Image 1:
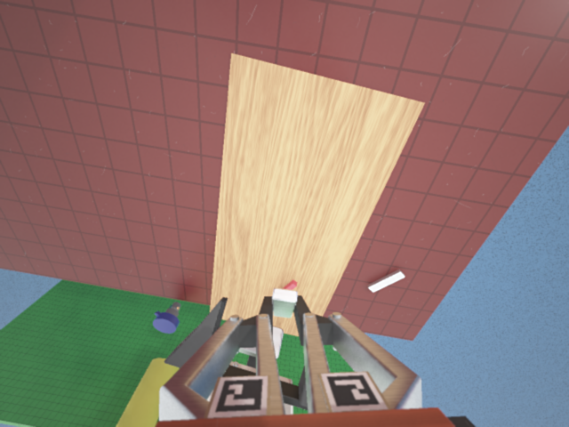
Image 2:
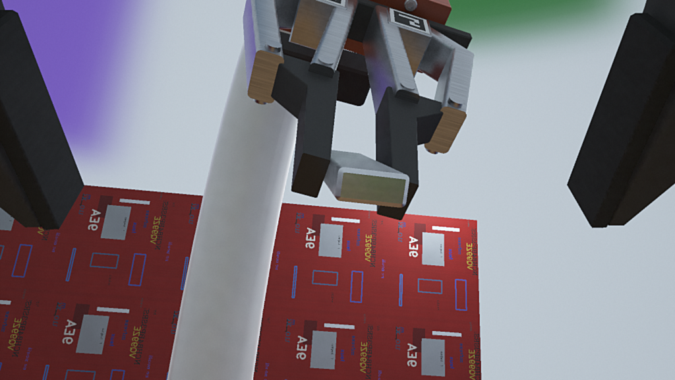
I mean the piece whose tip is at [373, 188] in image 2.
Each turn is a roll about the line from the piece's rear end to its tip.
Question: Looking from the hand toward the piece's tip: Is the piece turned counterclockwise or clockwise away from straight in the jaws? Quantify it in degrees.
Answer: Clockwise, 9°

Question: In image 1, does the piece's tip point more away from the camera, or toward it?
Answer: Away

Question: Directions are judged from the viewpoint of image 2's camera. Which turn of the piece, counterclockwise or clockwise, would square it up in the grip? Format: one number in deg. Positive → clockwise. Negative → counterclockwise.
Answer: 9

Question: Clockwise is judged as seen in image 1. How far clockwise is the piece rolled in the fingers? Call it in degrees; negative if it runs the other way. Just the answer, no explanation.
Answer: 9
